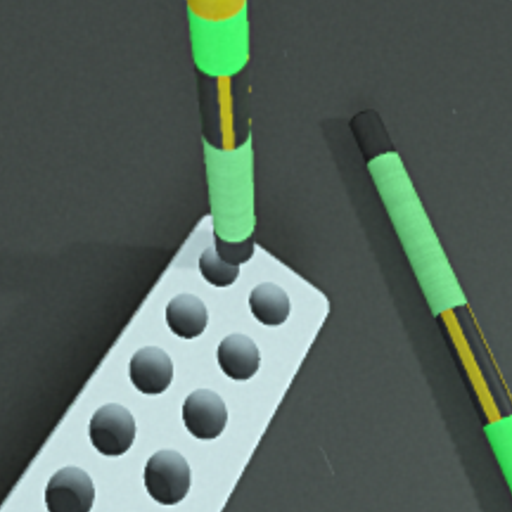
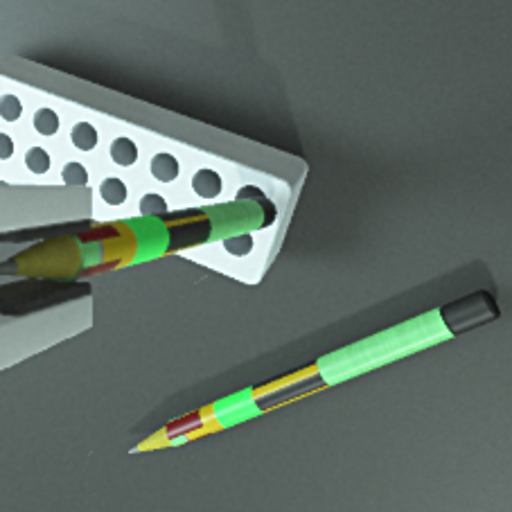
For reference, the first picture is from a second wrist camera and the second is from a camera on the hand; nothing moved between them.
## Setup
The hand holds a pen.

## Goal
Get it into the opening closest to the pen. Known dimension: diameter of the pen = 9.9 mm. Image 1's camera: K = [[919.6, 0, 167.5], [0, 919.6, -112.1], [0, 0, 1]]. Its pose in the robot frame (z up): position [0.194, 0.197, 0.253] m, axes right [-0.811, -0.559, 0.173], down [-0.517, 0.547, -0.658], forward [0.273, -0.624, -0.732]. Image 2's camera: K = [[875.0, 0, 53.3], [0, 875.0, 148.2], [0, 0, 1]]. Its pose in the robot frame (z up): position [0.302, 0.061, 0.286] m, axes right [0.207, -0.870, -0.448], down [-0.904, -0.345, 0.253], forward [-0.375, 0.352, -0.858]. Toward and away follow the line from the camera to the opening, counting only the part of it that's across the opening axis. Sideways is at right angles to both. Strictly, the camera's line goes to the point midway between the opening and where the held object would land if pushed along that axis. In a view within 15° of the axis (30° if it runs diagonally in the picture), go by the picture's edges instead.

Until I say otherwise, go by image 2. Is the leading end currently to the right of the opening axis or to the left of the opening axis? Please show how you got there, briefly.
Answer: Leading end at [261, 212], opening at [250, 200]
Gap along the axis ≈ 3.6 mm
Pushed straight in, it lands at [264, 208]
Its miss has a component of 14.4 px right
Scale that way ≈ 3.21 px/mm
Offset = 14.4 / 3.21 = 4.5 mm
Final answer: Right
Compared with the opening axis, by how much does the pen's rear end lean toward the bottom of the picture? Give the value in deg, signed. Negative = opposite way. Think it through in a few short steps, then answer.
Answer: Leading end at [261, 212]
50 mm back along its center line: [206, 224]
If it were straight, that would be at [215, 272]
The difference has a component of 43.9 px toward the top of the picture
At about 3.57 px/mm, that's 43.9 / 3.57 = 12.3 mm
Its rear end leans asin(12.3 / 50) = 14° that way, so its leading end points toward the bottom of the picture
Final answer: -14
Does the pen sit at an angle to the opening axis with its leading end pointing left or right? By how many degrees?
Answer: Right, 4°
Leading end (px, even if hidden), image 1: [235, 246]
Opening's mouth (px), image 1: [219, 265]
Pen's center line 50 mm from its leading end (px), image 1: [228, 151]
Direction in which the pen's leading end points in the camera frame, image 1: [0.08, 0.68, 0.73]
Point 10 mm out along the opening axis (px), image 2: [242, 210]
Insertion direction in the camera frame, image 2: [0.45, -0.25, 0.86]
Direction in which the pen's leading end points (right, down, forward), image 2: [0.50, 0.00, 0.87]
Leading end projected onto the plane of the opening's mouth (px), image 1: [232, 252]
